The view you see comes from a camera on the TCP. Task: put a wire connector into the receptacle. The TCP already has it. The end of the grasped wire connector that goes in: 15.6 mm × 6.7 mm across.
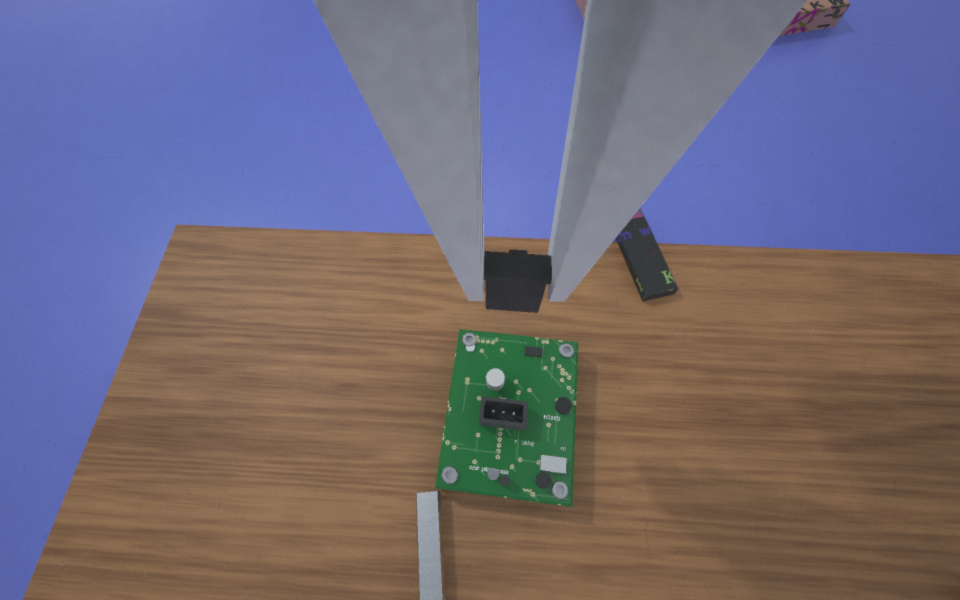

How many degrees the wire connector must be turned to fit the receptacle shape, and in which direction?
3° clockwise

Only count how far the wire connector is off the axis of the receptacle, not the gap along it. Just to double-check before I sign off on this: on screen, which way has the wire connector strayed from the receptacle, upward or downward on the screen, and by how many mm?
Upward, 21 mm

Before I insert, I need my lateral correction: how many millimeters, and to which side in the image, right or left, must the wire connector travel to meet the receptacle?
2 mm, left

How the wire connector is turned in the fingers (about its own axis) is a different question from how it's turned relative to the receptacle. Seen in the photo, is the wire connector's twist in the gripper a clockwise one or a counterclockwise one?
It's a clockwise twist.
